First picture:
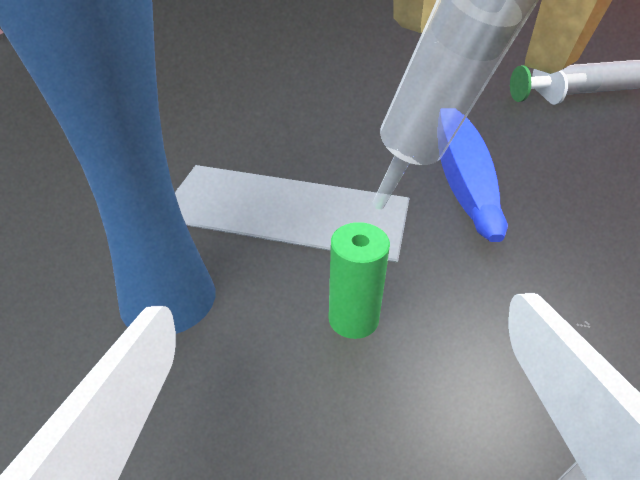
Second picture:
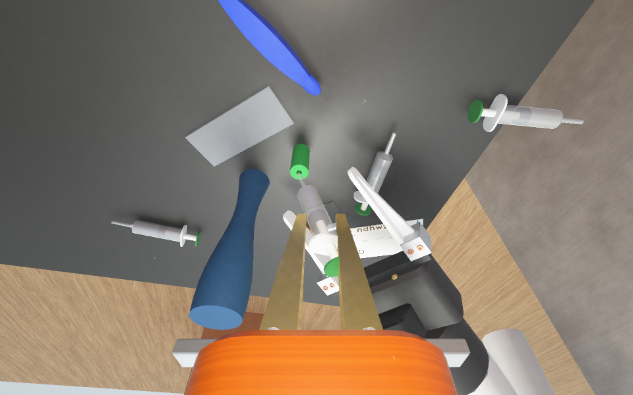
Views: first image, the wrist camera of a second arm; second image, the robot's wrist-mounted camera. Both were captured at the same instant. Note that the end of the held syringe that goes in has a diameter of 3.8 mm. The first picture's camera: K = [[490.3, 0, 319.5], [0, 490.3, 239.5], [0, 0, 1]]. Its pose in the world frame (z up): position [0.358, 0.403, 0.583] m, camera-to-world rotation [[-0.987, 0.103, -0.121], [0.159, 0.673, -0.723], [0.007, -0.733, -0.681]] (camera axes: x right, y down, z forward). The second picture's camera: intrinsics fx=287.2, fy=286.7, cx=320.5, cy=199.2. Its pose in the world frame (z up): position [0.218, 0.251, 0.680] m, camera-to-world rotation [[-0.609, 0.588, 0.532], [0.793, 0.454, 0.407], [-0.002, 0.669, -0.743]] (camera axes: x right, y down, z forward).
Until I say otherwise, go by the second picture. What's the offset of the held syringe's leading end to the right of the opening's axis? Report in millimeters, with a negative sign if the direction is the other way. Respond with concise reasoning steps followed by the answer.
Tip at (299, 174), opening at (299, 172)
Gap along the axis ≈ 8.9 mm
Pushed straight in, it lands at (299, 167)
Its miss has a component of 0.1 px to the right
Scale that way ≈ 1.31 px/mm
Offset = 0.1 / 1.31 = 0.1 mm
Final answer: 0.1

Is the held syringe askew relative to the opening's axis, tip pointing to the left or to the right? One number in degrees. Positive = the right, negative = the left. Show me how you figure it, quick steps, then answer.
Tip at (299, 174)
50 mm back along its center line: (319, 221)
If it were straight, that would be at (294, 223)
The difference has a component of 24.9 px to the right
At about 1.63 px/mm, that's 24.9 / 1.63 = 15.3 mm
Its rear end leans asin(15.3 / 50) = 18° that way, so its tip points to the left
Final answer: -18

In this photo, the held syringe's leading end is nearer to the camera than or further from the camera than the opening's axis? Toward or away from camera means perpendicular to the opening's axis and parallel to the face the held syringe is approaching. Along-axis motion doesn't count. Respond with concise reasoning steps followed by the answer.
The second picture: tip at (299, 174), opening at (299, 172)
The first picture: tip at (378, 204), opening at (360, 240)
Let g be the gap along the axis, d the offset away from the second picture's camera, and s the offset to the right in the second picture
s ≈ 0.1 mm
In the second picture it looks 1.4 mm out along the axis: 0.6 g + 0.8 d = 1.4
In the first picture it looks 8.9 mm out along the axis: 0.73 g - 0.49 d - 0.47 s = 8.9
Solving: g = 8.9 mm, d = -5.0 mm
Final answer: Nearer
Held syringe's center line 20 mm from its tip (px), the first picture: (409, 145)
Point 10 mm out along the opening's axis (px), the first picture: (363, 209)
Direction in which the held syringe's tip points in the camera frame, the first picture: [-0.22, 0.55, 0.81]
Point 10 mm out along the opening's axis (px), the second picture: (298, 180)
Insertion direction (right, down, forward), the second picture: [0.00, -0.67, 0.74]
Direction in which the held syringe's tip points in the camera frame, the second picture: [-0.31, -0.65, 0.70]
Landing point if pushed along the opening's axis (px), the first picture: (375, 232)

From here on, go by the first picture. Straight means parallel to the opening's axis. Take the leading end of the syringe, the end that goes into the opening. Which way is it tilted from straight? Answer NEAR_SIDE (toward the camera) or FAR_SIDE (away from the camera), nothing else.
FAR_SIDE
